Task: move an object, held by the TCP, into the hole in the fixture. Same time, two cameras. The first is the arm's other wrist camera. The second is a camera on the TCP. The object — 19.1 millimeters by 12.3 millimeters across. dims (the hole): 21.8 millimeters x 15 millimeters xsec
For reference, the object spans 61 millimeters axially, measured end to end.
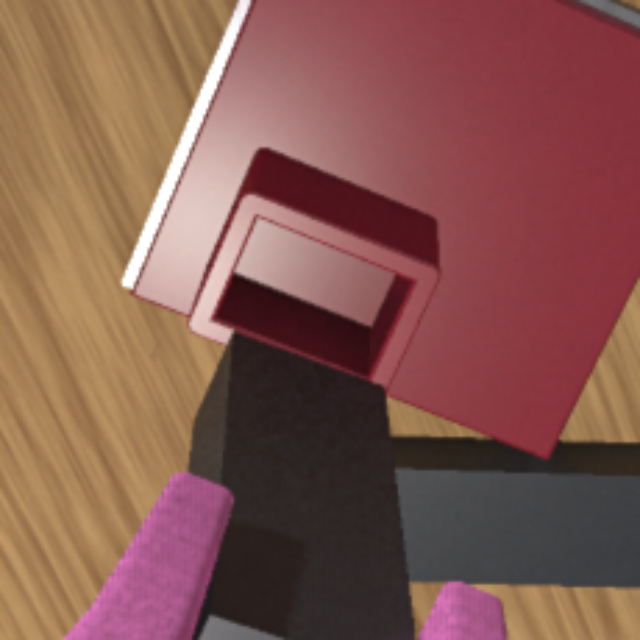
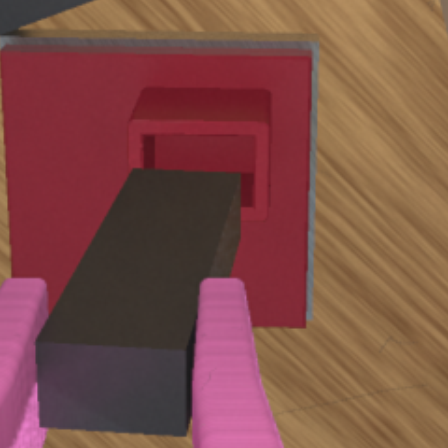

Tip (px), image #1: x=289, y=403
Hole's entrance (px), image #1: x=313, y=300
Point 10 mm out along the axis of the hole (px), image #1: x=309, y=327
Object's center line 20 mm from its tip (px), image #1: x=289, y=483
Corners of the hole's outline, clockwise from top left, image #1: x=257, y=218, x=413, y=282, x=367, y=379, x=214, y=318
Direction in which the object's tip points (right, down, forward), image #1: [-0.12, -0.33, 0.94]
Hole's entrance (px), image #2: x=198, y=172
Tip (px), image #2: x=186, y=203
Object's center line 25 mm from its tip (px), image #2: x=161, y=265
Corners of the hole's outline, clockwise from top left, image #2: x=142, y=135, x=253, y=137, x=253, y=208, x=144, y=206
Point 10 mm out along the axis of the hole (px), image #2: x=194, y=191
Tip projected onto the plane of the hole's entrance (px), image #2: x=197, y=153
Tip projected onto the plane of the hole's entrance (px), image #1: x=302, y=326

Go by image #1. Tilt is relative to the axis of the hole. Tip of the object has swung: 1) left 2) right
1

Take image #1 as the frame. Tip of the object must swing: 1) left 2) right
2

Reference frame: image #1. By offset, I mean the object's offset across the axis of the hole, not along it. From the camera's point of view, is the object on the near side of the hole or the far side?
The far side.

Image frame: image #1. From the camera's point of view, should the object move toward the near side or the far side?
Toward the near side.

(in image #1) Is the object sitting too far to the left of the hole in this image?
Yes

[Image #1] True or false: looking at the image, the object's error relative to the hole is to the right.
False

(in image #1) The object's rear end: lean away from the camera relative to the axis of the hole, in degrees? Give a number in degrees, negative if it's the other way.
1

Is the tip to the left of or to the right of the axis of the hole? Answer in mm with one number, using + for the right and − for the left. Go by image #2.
-0.9
